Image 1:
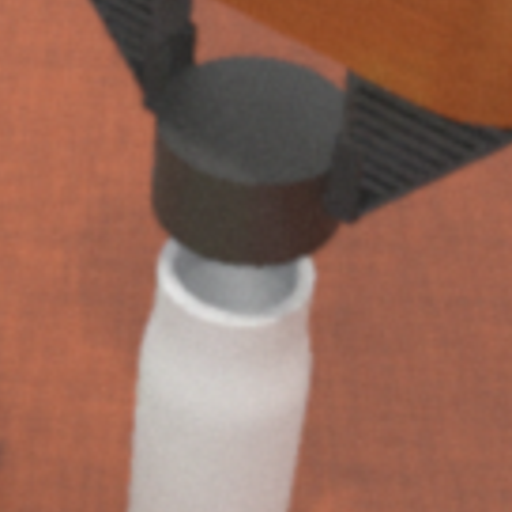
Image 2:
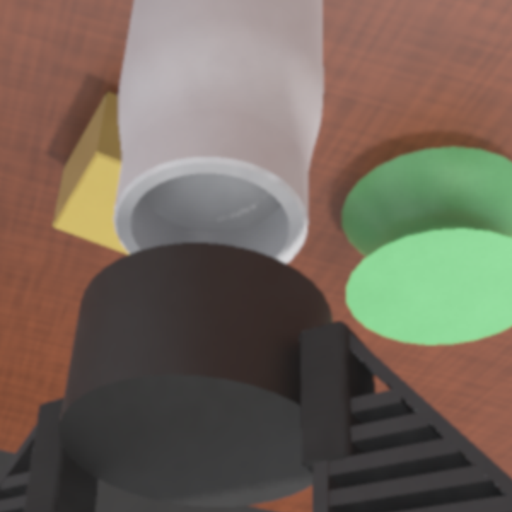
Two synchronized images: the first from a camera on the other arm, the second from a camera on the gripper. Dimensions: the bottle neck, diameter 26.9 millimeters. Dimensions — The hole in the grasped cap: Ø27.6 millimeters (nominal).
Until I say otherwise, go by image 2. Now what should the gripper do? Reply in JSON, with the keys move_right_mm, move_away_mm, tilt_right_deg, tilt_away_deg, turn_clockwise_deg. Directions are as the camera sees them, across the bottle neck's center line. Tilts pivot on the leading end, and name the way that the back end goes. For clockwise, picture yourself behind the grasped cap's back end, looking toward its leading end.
{"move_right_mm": -0.3, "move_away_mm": 0.1, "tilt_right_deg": 0, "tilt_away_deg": 0, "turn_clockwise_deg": 0}
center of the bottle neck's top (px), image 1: [236, 267]
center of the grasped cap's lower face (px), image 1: [245, 201]
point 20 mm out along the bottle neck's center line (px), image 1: [246, 182]
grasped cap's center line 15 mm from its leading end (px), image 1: [254, 133]
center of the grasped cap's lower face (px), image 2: [203, 321]
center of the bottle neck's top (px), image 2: [208, 229]
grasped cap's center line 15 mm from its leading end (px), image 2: [195, 422]
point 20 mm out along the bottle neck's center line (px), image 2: [199, 347]
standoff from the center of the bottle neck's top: 16.0 mm
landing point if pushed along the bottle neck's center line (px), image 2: [211, 228]
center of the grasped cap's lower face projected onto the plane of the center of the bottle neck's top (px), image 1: [237, 268]
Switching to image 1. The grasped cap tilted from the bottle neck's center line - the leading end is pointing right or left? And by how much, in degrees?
0°
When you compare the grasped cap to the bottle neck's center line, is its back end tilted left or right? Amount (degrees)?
0°
